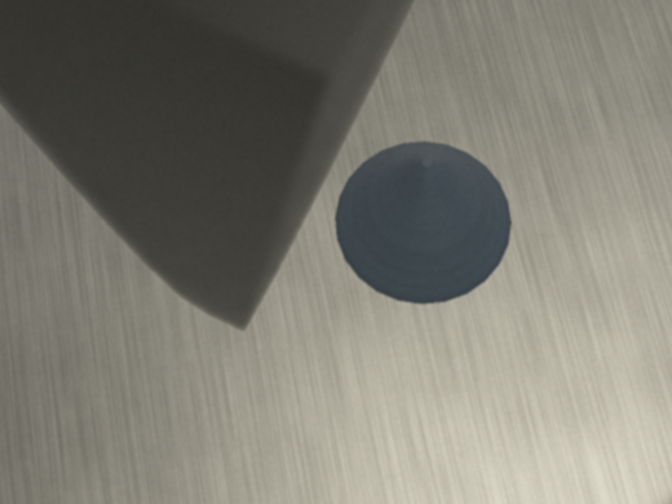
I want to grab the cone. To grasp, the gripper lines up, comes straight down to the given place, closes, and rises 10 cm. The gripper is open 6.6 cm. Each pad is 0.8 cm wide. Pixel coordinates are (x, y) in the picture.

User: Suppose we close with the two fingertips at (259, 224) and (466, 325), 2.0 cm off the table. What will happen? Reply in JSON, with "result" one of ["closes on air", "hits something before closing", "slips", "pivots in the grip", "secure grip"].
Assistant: {"result": "closes on air"}
